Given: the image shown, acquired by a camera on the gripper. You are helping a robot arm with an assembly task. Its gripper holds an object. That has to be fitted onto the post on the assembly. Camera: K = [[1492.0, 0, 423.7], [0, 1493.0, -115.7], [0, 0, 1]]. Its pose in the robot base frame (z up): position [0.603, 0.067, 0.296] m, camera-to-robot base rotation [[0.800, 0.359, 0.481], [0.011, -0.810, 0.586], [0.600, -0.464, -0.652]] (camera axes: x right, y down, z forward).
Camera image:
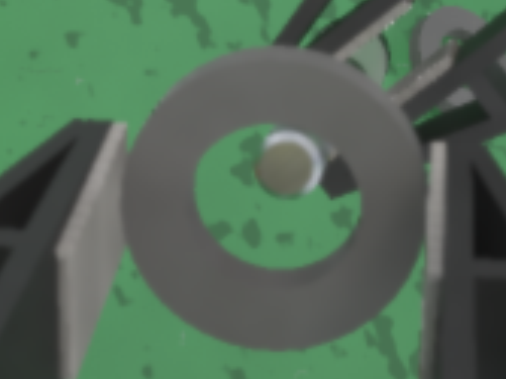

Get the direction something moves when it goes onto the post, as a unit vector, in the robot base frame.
[0.50, 0.60, -0.63]

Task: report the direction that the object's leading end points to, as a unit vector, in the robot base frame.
[0.42, 0.72, -0.55]

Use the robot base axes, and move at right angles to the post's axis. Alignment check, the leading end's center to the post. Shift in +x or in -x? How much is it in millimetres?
0 mm

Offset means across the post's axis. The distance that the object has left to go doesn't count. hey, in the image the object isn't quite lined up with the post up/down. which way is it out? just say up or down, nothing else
down

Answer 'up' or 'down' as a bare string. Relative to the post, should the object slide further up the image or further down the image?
up

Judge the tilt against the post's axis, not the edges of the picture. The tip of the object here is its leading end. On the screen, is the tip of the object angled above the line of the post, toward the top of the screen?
Yes

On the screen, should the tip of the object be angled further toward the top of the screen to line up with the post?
No
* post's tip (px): x=286, y=167
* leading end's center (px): x=279, y=188
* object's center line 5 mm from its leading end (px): x=274, y=206
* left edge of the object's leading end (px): x=131, y=188
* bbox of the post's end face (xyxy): [259, 140, 313, 194]
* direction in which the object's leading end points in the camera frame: [0.02, -0.17, 0.98]

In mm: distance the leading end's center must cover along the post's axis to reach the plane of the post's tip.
Unclear from nearly end-on: about 0 to 14 mm. A look from the side would settle it.
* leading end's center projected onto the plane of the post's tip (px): x=286, y=176
